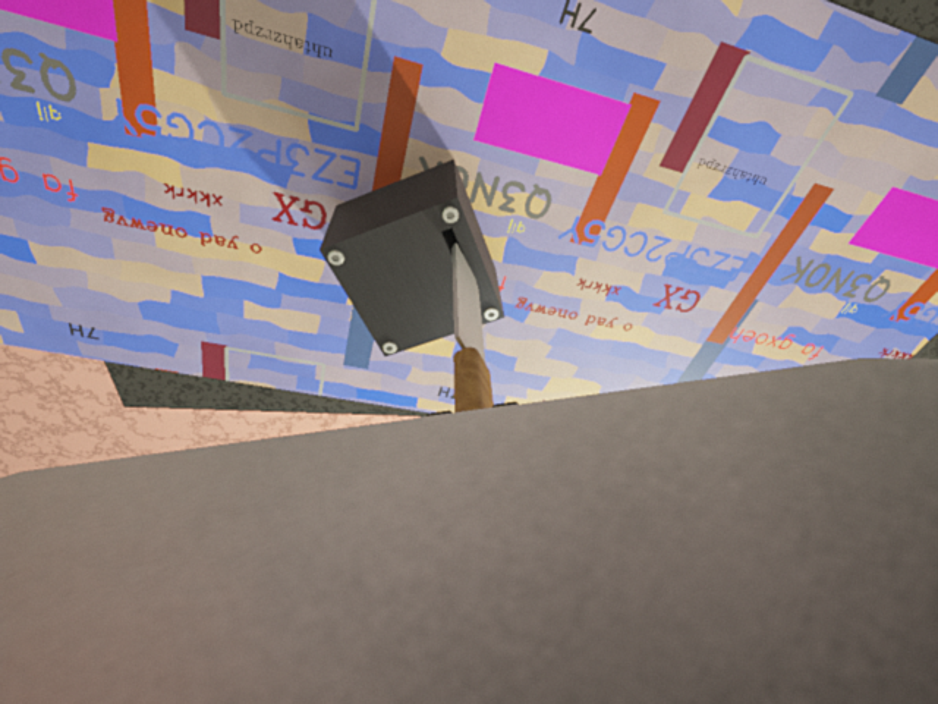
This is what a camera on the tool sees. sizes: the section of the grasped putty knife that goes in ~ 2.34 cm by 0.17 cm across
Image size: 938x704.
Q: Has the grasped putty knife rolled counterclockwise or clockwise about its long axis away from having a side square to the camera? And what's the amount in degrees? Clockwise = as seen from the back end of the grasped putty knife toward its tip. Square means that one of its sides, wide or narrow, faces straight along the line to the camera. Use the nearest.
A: counterclockwise, 22°
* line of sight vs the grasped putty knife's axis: 28°
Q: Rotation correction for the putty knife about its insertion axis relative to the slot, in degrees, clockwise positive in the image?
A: +5
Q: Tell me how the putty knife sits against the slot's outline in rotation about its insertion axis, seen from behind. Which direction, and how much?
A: Counterclockwise, 5 degrees
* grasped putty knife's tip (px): (465, 261)
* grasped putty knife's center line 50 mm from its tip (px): (469, 325)
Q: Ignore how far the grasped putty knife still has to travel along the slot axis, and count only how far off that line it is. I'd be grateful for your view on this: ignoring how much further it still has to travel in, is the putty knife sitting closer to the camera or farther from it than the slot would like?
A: farther
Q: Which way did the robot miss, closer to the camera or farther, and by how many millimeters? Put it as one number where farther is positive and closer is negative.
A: +2.1 mm
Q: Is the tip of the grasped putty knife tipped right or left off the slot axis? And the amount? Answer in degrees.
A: right, 1°
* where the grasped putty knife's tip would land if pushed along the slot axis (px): (464, 259)
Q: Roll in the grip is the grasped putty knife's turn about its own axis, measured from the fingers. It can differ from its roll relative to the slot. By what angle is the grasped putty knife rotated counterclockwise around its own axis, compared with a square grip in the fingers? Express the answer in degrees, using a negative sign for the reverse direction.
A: +18
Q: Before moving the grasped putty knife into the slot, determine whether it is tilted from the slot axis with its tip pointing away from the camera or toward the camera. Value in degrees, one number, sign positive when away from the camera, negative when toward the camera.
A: 0
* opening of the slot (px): (457, 255)
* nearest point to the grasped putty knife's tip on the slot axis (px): (457, 257)
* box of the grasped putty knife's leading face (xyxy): [454, 242, 475, 278]
